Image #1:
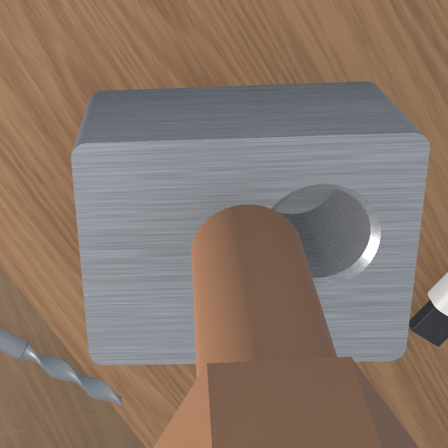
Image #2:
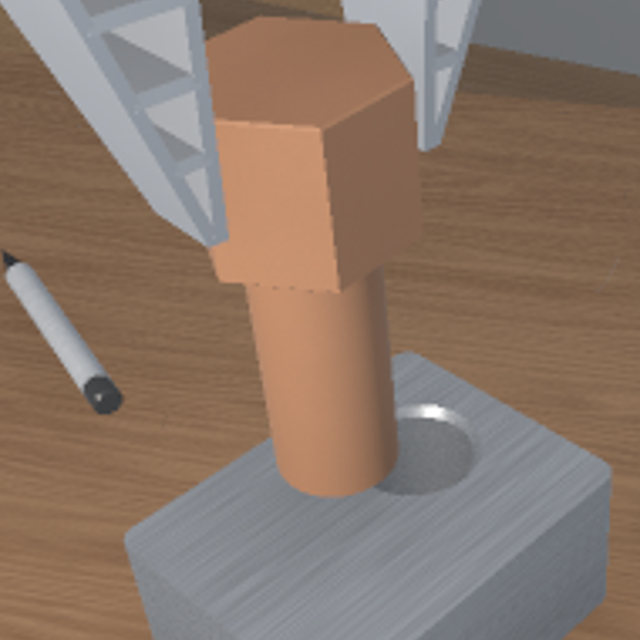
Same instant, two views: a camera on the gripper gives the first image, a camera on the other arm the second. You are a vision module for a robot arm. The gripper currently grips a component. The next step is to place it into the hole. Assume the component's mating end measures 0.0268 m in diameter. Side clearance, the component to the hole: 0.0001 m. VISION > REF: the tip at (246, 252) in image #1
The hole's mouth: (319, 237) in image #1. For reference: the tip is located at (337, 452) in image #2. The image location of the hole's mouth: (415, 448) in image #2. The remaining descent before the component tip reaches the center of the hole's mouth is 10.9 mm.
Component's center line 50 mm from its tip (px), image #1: (273, 408)
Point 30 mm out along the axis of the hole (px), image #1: (348, 307)
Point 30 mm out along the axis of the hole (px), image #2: (406, 346)
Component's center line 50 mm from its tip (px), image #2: (313, 266)
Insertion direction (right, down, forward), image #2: [0.02, 0.76, 0.65]
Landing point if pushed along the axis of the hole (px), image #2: (342, 488)
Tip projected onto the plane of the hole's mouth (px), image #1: (241, 230)

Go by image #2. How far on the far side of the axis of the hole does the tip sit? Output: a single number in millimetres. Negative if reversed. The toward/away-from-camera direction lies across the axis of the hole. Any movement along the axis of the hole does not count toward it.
-10.5

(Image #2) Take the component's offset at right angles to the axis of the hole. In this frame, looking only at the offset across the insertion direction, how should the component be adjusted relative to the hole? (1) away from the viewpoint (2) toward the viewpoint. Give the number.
1

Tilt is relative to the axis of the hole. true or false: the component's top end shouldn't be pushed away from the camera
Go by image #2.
false

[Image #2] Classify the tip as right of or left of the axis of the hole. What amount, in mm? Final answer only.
Left, 17.4 mm

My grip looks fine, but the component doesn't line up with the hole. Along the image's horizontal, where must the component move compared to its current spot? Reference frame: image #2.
To the right of it.

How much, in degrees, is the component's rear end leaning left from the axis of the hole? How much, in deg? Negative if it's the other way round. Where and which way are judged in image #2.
0
